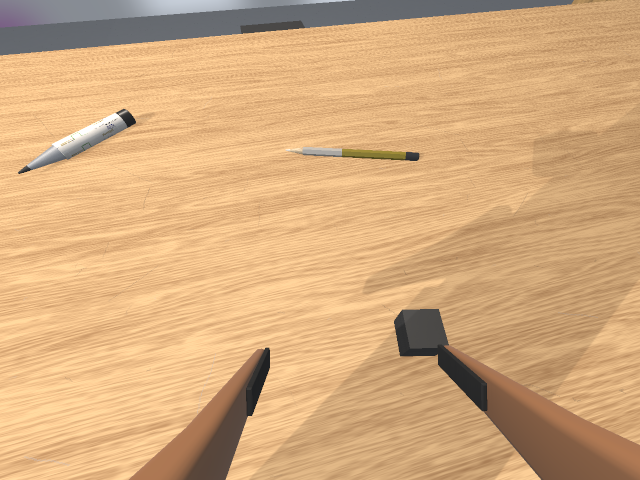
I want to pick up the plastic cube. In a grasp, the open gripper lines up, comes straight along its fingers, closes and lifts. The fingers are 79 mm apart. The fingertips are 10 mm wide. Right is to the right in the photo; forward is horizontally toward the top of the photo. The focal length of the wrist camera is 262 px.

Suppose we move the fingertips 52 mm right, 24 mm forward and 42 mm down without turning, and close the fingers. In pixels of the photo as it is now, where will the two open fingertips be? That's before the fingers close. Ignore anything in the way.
(363, 329) and (483, 327)

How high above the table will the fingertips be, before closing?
14 mm

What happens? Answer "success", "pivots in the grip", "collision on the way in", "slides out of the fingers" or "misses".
success

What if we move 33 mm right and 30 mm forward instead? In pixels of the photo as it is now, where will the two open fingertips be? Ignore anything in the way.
(338, 297) and (485, 294)

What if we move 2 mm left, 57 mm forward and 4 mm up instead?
(275, 250) and (411, 248)

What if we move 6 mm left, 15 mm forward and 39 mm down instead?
(273, 343) and (399, 341)

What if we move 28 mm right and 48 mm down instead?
(326, 372) and (453, 370)
